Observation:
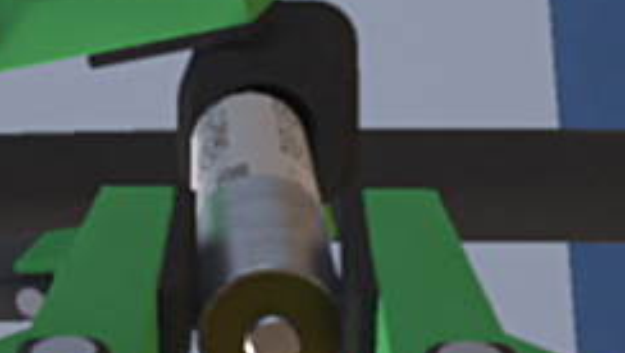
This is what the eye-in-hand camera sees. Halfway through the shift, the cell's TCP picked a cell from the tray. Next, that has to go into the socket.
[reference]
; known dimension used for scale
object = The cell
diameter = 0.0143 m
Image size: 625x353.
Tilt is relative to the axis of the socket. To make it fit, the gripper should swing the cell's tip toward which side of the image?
Right
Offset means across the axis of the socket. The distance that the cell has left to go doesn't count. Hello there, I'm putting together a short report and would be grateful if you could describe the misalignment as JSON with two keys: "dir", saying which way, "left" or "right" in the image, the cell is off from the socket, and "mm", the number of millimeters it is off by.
{"dir": "left", "mm": 1.6}
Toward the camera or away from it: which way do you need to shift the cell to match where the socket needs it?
Away
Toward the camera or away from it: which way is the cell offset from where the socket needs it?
Toward
